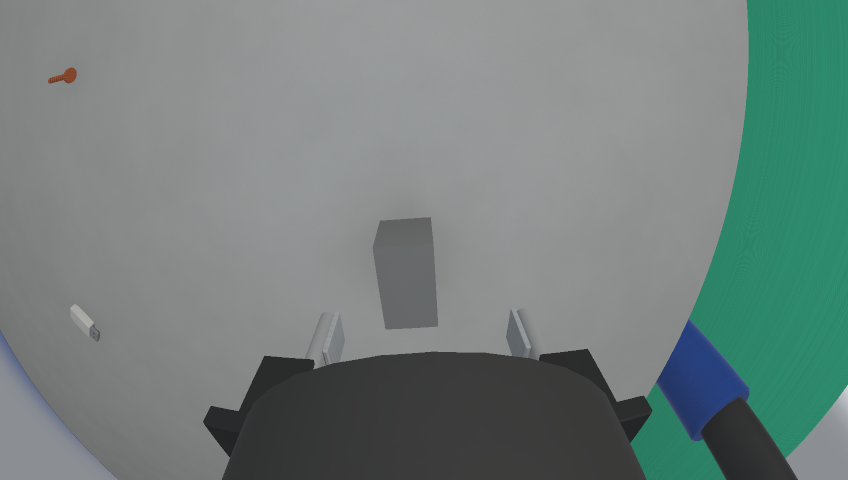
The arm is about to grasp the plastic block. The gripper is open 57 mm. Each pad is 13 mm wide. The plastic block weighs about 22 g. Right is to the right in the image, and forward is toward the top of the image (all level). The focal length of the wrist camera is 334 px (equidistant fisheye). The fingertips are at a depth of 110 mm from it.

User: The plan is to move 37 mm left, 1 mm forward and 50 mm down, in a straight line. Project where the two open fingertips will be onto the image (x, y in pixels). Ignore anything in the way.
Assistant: (288, 256) and (403, 255)

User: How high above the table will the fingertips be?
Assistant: 0 mm

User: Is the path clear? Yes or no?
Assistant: No
